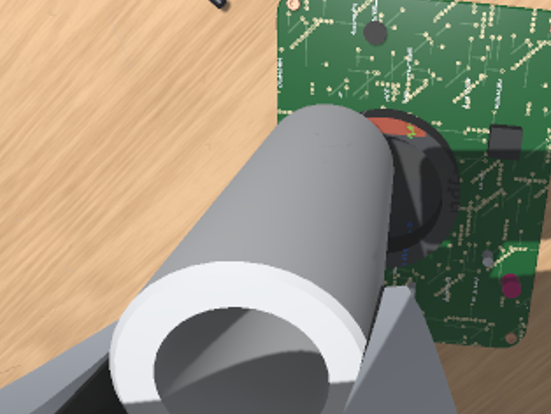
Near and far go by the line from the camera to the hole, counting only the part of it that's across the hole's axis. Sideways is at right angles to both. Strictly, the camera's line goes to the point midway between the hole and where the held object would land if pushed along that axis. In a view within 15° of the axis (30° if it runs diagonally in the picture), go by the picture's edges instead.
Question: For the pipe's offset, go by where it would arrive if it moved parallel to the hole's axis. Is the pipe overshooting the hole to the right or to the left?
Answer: left
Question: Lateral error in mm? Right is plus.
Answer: -17.8 mm
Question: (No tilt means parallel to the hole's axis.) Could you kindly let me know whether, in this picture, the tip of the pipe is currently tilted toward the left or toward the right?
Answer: The tip is tilted toward the left.
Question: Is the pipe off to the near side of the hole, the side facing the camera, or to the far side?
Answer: near
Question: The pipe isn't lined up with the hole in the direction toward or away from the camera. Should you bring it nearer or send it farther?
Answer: Farther
